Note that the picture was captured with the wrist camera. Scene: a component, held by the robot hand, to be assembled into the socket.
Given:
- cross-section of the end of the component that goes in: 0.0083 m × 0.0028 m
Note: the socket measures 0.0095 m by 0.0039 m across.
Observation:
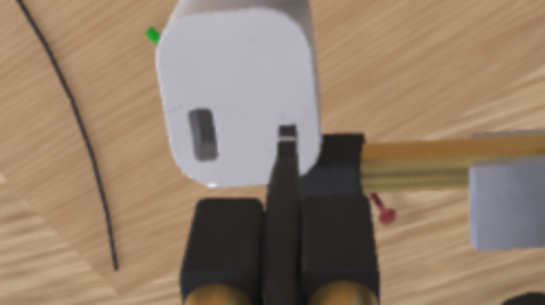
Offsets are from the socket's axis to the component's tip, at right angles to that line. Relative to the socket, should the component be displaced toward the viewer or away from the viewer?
Away from the viewer
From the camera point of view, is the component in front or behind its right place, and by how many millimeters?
In front, 4 mm
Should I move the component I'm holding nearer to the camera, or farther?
I should move it farther.
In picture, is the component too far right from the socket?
Yes
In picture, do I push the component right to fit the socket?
No
